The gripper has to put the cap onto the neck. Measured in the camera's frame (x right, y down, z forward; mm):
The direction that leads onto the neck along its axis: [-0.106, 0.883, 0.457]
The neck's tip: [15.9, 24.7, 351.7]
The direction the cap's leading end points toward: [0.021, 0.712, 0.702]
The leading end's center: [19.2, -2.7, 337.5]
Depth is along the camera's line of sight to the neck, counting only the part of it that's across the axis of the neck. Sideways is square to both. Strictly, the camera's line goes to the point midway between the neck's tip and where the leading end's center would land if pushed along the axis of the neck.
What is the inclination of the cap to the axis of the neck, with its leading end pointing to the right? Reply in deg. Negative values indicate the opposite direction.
5.0
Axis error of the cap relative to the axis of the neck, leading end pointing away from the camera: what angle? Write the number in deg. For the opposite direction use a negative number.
18.0
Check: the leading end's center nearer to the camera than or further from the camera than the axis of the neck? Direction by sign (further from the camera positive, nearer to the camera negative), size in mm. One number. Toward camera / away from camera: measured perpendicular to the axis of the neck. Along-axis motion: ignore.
0
